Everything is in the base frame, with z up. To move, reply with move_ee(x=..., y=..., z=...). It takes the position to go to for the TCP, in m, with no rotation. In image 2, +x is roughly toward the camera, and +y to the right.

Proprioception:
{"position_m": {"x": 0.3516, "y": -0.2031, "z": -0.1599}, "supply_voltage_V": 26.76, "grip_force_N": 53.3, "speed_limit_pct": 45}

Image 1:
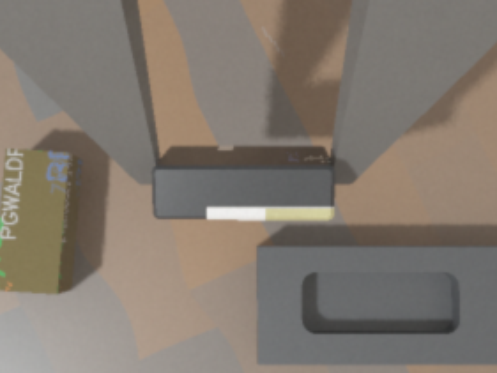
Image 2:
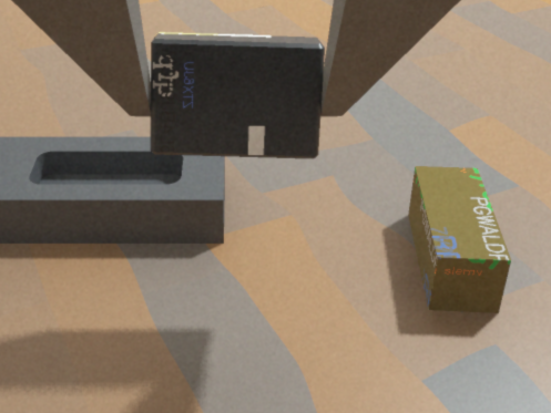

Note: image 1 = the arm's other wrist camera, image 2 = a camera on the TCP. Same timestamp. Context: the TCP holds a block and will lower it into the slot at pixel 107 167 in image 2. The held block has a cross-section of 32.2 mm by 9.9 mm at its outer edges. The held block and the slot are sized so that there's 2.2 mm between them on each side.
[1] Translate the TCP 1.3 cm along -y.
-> move_ee(x=0.3516, y=-0.2161, z=-0.1599)
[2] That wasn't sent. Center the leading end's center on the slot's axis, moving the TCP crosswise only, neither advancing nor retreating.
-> move_ee(x=0.3227, y=-0.2341, z=-0.1599)
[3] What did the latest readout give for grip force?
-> 53.3 N
